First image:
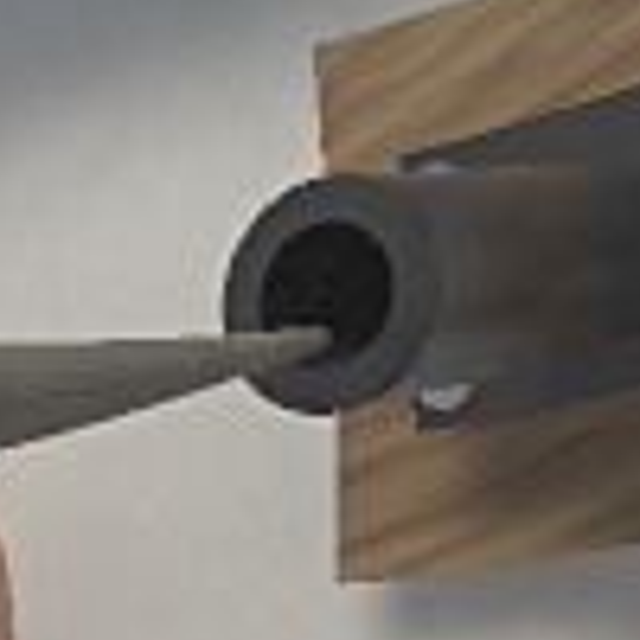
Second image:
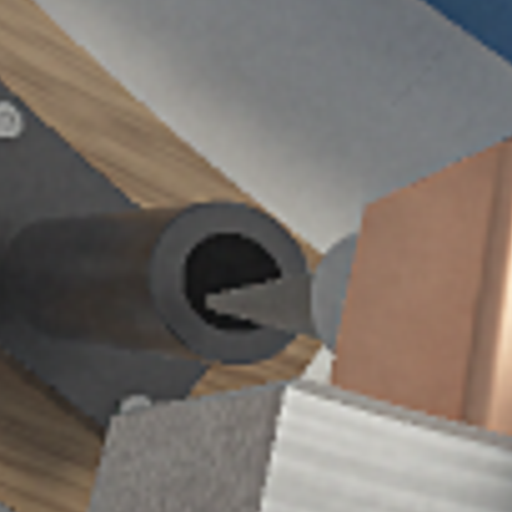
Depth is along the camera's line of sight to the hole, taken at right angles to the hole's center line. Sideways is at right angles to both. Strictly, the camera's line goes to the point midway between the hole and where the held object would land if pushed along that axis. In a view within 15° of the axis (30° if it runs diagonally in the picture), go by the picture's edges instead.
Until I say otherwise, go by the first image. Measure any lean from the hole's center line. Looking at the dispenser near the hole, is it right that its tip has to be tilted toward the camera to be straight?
No

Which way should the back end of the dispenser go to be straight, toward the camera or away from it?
Toward the camera, by 3°.

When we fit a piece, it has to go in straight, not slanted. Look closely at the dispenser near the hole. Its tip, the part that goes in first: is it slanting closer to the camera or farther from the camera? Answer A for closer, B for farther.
A

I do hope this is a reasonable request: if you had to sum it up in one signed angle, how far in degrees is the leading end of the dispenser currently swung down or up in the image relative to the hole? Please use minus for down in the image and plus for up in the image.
+3°

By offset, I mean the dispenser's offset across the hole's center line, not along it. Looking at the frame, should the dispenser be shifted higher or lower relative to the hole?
Higher
